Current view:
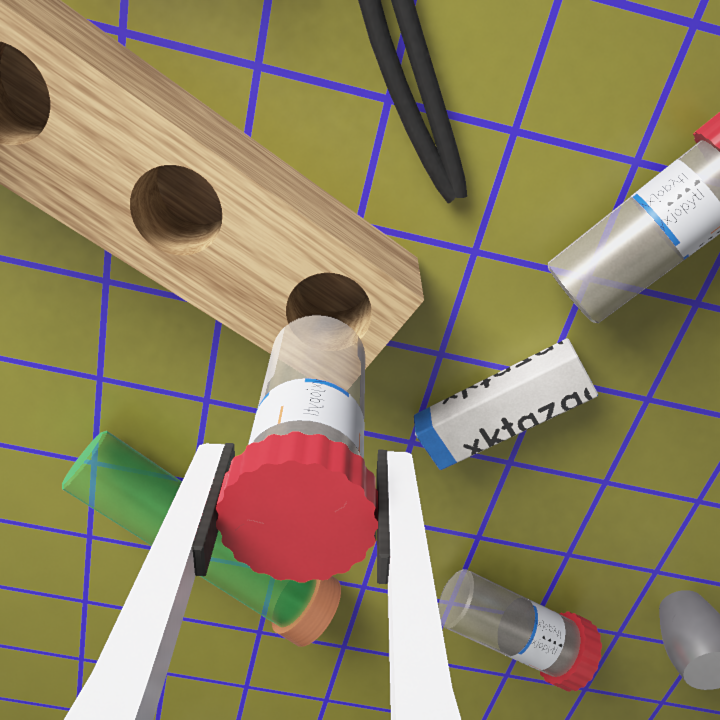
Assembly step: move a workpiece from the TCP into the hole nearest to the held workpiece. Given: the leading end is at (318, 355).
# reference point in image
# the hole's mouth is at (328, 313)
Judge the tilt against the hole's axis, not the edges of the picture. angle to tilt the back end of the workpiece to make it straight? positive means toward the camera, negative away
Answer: +2°
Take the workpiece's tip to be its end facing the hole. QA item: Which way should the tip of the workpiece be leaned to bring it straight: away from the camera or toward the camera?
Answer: The tip should be leaned 2° away from the camera.
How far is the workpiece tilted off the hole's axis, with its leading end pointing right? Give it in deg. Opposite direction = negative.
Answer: 0
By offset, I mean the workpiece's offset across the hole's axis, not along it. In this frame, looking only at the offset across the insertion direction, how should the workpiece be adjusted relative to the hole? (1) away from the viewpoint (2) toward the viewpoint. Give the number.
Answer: 2
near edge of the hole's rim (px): (334, 273)
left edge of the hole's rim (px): (286, 307)
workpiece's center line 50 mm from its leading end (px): (303, 476)
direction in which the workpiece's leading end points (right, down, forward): [0.02, -0.52, 0.85]
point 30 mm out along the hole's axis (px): (322, 361)
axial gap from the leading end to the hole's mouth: 23 mm
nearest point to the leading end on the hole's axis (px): (324, 350)
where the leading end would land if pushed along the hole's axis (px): (324, 318)
